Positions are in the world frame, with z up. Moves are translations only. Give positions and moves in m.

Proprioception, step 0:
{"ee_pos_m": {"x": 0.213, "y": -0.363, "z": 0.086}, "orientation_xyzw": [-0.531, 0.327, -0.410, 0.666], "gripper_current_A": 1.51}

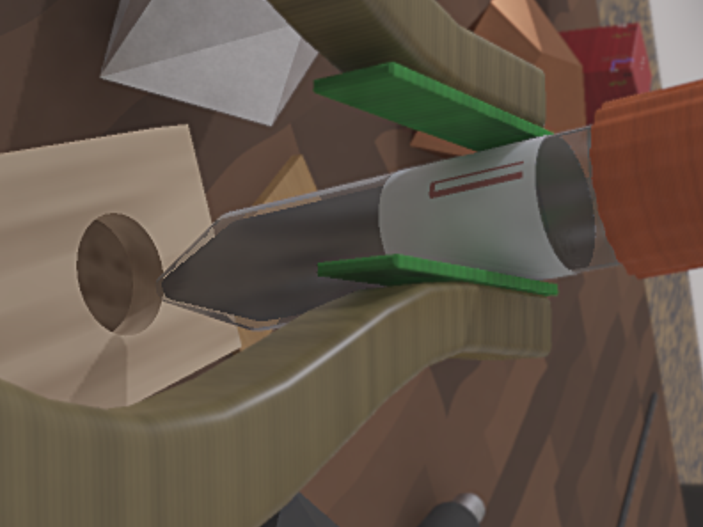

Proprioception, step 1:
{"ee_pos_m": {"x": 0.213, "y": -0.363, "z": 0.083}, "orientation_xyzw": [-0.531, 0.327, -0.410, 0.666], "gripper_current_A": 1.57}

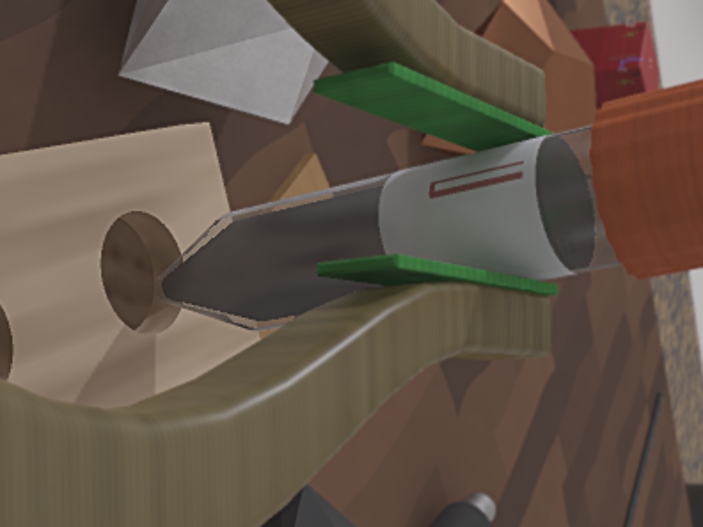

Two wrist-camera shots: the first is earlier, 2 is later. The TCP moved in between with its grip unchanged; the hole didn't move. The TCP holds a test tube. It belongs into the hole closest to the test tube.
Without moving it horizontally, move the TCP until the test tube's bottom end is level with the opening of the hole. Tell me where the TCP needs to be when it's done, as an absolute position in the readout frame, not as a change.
{"x": 0.213, "y": -0.363, "z": 0.080}
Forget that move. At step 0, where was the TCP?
{"x": 0.213, "y": -0.363, "z": 0.086}
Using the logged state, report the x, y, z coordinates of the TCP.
{"x": 0.213, "y": -0.363, "z": 0.083}
